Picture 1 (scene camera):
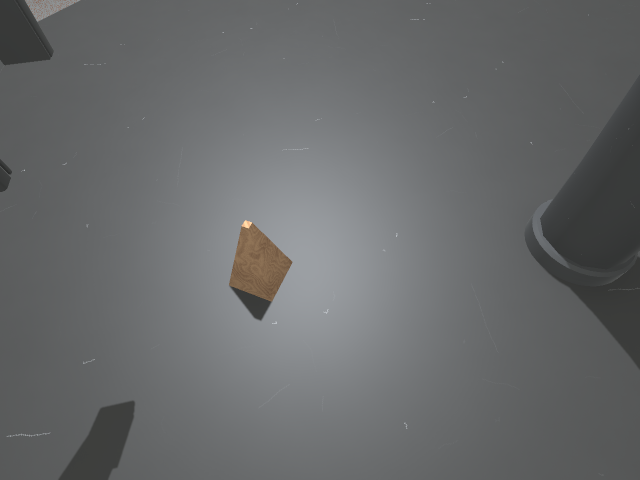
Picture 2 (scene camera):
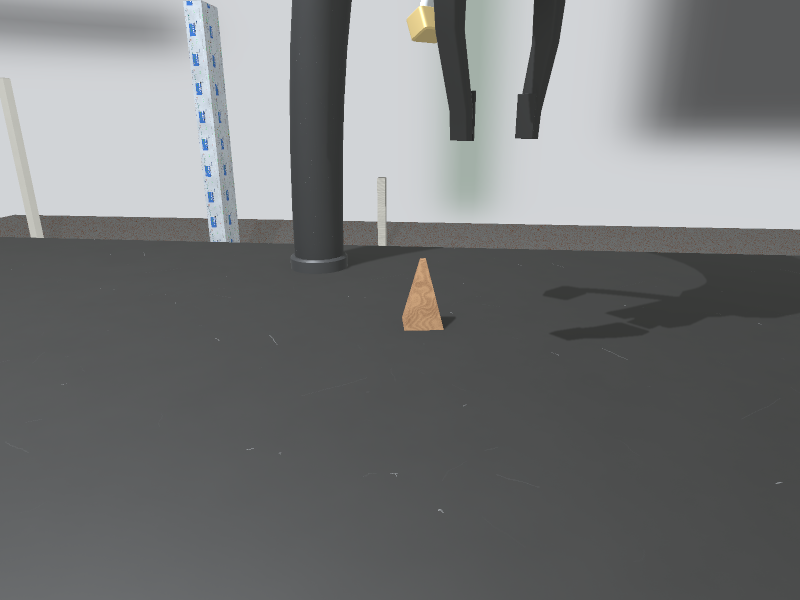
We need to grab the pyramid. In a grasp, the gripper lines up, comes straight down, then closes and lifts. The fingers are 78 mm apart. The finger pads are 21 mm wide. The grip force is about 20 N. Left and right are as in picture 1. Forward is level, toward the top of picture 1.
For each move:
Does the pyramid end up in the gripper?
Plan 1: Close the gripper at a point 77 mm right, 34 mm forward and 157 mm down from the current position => Yes.
